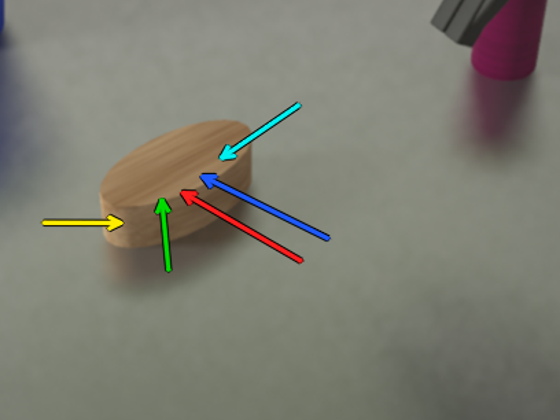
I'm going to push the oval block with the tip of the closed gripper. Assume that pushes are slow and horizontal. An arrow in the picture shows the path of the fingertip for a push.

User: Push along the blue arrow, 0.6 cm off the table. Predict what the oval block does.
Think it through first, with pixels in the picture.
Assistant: The push goes from (327, 238) to (203, 176).
In the picture, it goes mostly left.
The center of mass is at (178, 182). Projected to the push's height, it's at (178, 193).
The push's line passes above the center of mass.
Pushing left, above the center of mass, turns it counterclockwise.
Answer: It slides, and turns counterclockwise by about 30° (seen from above).
